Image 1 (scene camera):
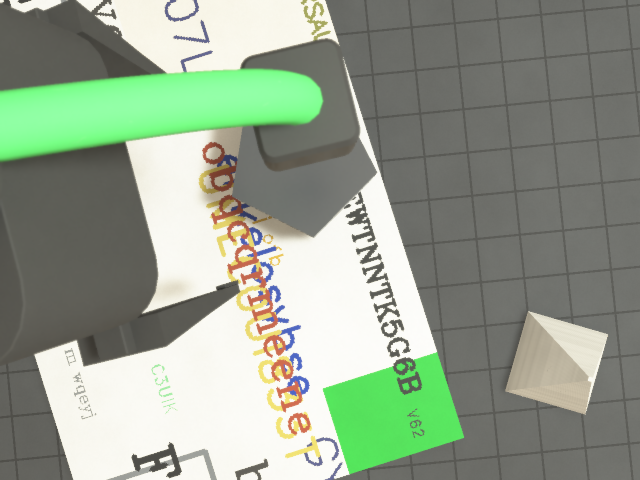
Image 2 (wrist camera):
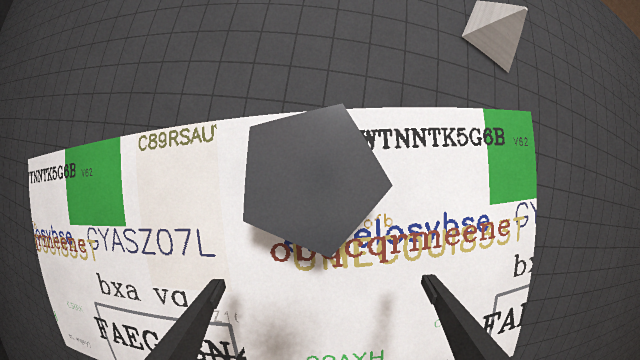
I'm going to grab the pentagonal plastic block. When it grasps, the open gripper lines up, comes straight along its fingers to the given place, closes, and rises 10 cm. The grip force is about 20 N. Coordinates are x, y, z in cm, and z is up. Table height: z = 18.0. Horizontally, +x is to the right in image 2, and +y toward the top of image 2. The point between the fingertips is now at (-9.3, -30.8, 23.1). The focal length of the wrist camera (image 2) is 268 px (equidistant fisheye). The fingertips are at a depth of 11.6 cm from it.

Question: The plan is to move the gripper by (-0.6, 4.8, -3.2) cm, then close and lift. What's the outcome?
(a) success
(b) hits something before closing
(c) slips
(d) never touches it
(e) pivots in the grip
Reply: a

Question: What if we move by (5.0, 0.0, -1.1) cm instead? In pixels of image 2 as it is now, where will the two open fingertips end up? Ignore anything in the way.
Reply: (330, 278) and (492, 261)

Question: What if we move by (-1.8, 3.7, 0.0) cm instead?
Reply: (185, 205) and (388, 203)

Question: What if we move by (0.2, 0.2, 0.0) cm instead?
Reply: (228, 279) and (424, 274)

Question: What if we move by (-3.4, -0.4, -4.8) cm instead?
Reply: (203, 256) and (342, 258)

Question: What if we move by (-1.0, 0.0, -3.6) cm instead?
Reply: (229, 259) and (384, 257)

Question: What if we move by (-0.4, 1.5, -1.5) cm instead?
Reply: (225, 244) and (406, 241)

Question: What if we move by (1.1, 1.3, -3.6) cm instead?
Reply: (262, 239) and (419, 234)

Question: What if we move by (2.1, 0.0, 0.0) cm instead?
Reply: (268, 285) and (459, 274)
